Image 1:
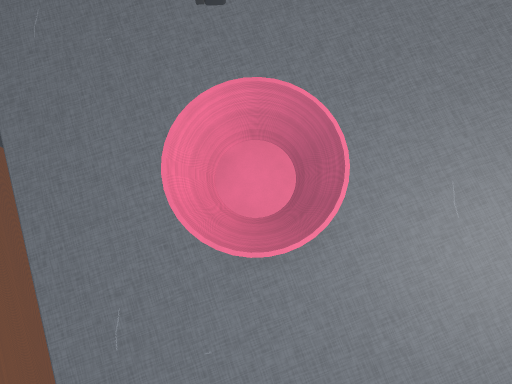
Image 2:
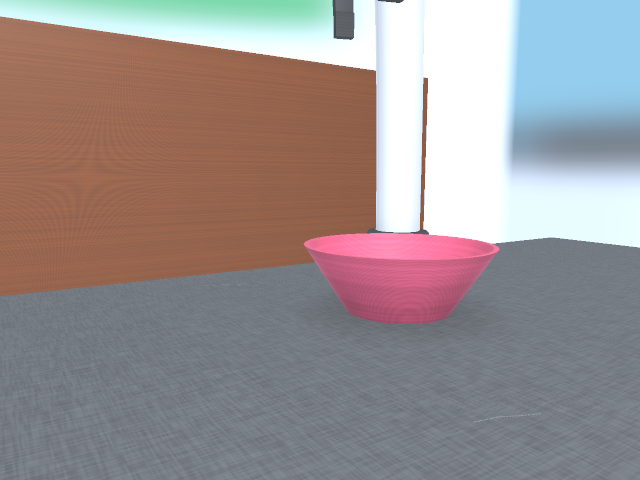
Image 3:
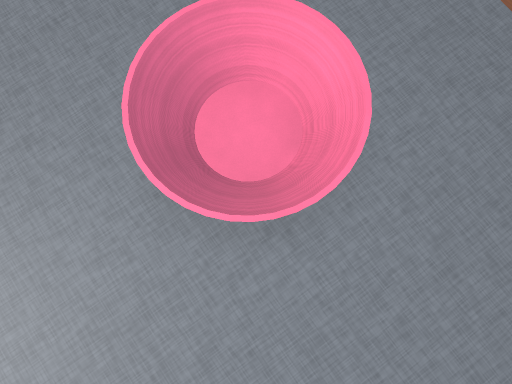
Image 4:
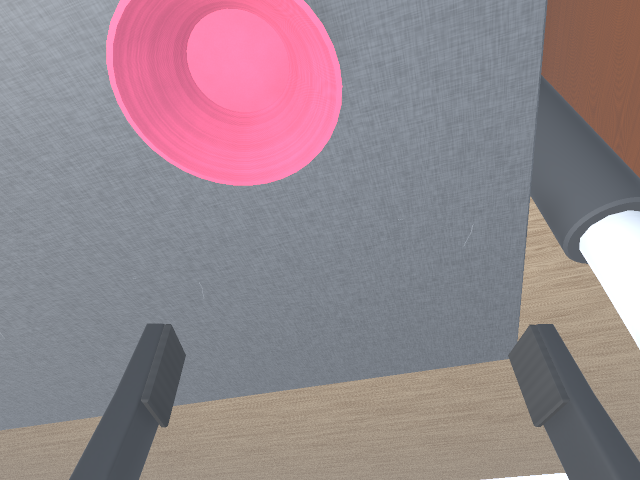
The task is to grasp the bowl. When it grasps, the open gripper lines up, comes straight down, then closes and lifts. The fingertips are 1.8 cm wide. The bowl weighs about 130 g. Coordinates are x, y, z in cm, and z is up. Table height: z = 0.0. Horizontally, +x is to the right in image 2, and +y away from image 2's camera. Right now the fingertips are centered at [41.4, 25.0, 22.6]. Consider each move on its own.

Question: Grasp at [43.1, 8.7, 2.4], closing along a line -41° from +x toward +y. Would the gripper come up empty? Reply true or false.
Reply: true

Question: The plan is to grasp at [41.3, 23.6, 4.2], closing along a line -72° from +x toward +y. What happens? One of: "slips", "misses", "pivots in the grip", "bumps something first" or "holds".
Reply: pivots in the grip

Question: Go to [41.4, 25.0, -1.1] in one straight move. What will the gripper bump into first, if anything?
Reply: The bowl
